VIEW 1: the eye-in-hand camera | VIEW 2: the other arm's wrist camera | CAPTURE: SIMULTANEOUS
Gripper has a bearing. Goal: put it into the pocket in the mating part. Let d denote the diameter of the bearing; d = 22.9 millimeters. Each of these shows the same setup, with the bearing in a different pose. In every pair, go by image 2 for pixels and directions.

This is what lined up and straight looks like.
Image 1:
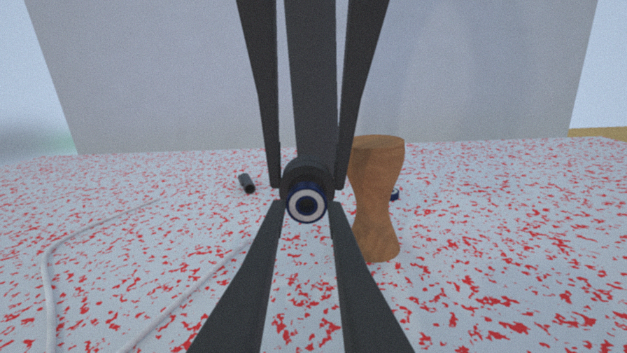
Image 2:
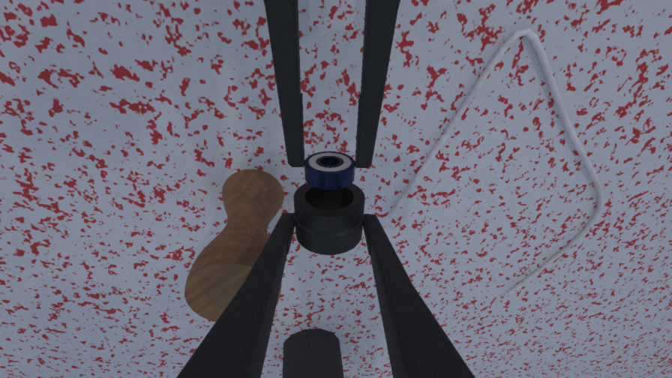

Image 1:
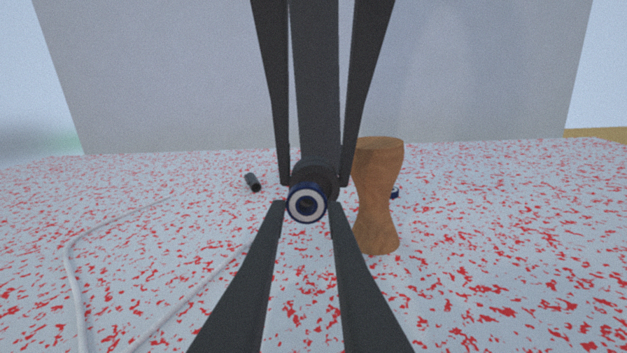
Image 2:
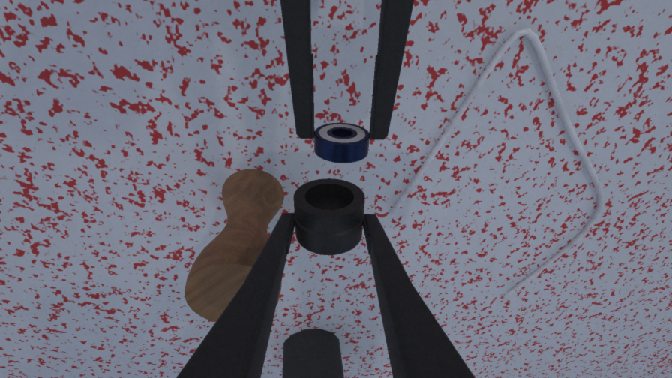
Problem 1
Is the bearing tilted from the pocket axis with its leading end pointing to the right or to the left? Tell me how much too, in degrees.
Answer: 1° left
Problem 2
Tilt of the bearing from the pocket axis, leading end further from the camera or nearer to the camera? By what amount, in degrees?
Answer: 2° further
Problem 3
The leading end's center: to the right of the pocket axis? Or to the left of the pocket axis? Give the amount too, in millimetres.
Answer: 4.9 mm right
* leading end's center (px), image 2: (341,150)
